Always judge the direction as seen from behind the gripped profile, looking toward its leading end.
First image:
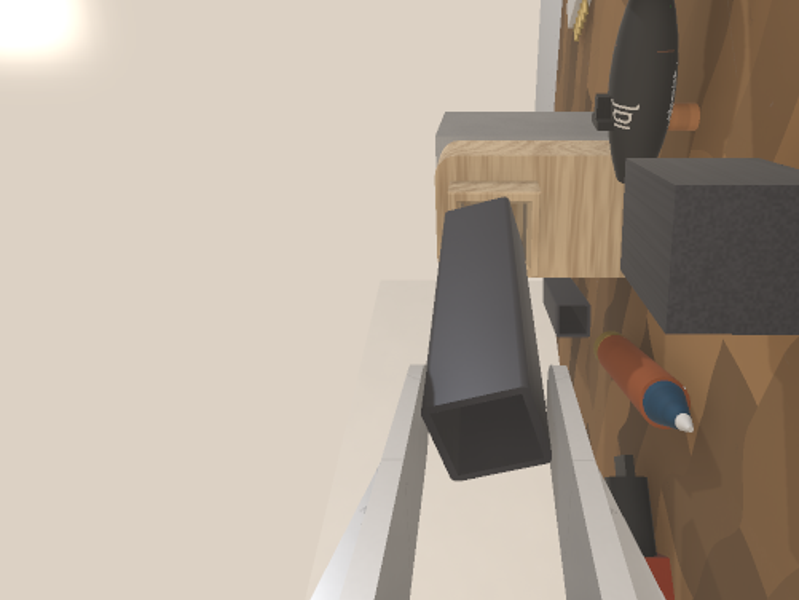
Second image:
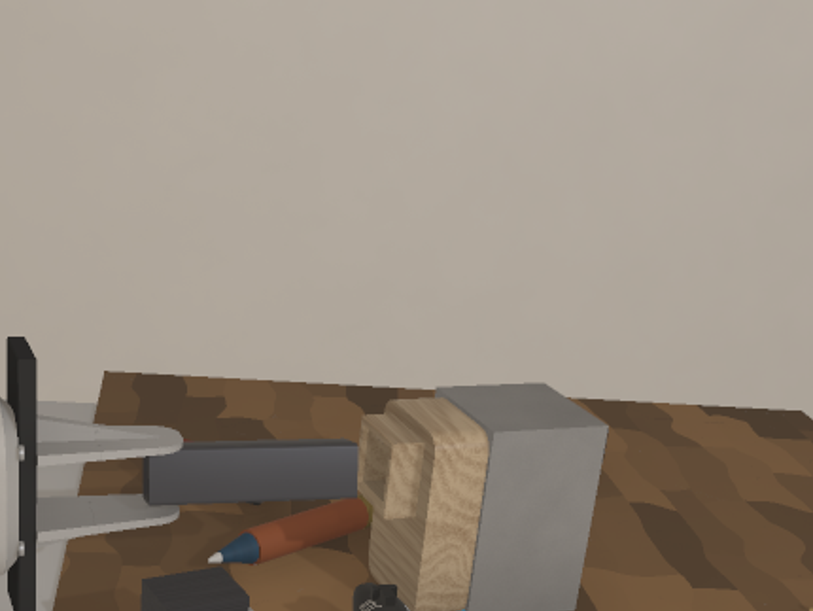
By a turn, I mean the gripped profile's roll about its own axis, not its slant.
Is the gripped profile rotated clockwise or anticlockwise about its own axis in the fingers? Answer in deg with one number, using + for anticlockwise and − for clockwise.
+16
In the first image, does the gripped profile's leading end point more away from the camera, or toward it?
Away
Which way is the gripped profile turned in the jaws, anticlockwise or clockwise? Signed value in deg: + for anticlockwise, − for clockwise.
+16
